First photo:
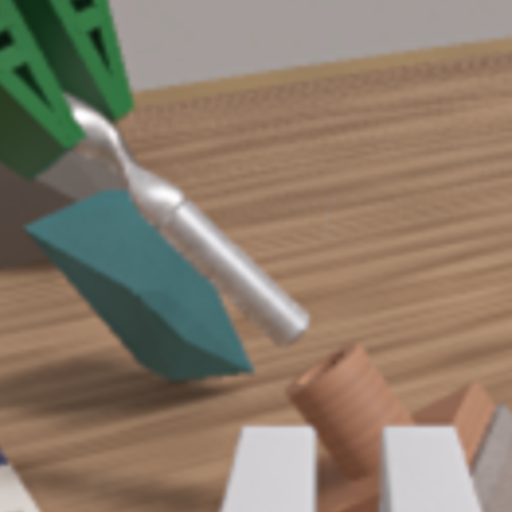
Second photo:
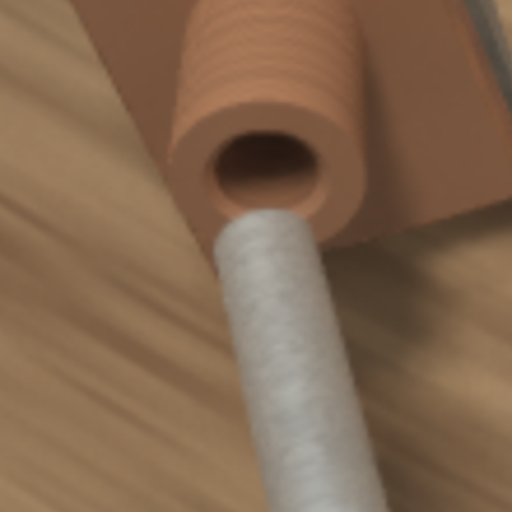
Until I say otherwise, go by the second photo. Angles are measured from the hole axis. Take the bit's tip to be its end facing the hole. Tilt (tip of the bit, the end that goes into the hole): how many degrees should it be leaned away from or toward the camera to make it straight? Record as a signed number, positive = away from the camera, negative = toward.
3°
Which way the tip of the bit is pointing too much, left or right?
It points too much to the left.
